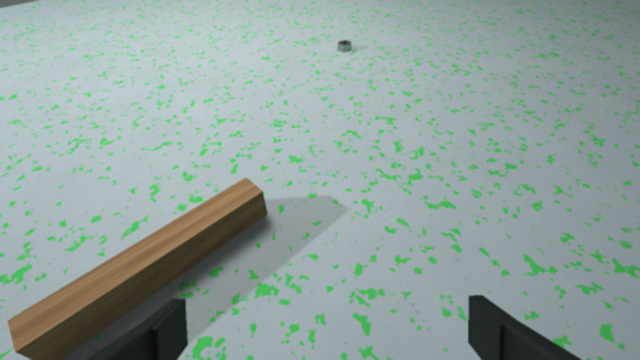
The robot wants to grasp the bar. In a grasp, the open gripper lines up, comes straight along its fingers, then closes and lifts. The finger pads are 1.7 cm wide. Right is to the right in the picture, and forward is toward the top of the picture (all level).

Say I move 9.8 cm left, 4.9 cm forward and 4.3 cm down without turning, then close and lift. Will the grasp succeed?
No.

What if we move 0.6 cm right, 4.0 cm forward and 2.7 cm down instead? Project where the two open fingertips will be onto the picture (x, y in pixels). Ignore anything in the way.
(240, 262) and (436, 259)

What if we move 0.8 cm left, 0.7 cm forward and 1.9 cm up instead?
(150, 277) and (454, 274)
